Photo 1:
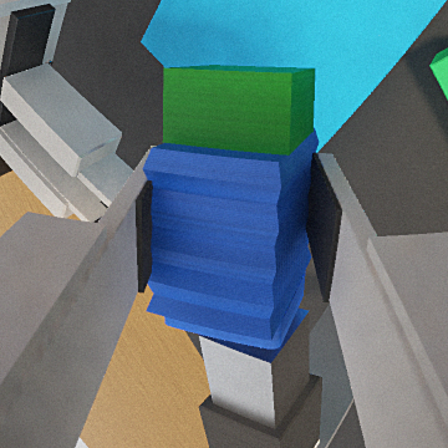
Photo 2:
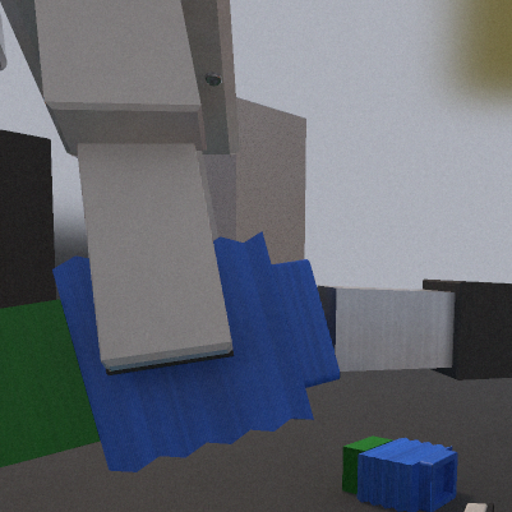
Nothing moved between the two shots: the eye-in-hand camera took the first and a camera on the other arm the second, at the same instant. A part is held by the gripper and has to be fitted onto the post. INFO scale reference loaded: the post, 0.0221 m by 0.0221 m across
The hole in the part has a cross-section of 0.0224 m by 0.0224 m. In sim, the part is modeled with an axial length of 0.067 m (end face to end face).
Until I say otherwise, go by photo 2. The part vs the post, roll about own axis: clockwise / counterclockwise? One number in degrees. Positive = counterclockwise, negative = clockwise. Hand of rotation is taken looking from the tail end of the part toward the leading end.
13
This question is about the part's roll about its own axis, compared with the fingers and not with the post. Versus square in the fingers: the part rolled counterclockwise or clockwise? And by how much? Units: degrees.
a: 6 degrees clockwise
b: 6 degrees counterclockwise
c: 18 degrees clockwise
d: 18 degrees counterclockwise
c
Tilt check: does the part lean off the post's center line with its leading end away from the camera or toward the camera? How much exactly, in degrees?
Toward, 1 degree
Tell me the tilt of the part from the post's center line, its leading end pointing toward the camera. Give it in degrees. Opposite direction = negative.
1
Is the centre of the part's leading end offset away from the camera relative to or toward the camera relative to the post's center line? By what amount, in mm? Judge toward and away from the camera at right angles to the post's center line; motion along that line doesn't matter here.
Toward, 5 mm
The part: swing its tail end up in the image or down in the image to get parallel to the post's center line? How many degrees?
Up, 13 degrees
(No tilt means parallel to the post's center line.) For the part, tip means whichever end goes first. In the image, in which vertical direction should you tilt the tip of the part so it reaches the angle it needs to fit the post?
Down
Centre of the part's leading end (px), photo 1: x=238, y=310
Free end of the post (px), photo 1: x=255, y=324
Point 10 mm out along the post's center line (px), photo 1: x=252, y=299
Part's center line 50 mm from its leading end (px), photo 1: x=244, y=137
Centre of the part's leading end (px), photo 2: x=314, y=326
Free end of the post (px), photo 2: x=325, y=326
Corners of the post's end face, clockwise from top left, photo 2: x=317, y=285, x=336, y=288, x=334, y=371, x=315, y=359
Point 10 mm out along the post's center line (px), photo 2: x=287, y=326
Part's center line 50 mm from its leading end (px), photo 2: x=92, y=374
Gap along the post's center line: 4 mm
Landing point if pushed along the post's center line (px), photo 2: x=329, y=326
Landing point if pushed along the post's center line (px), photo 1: x=239, y=320
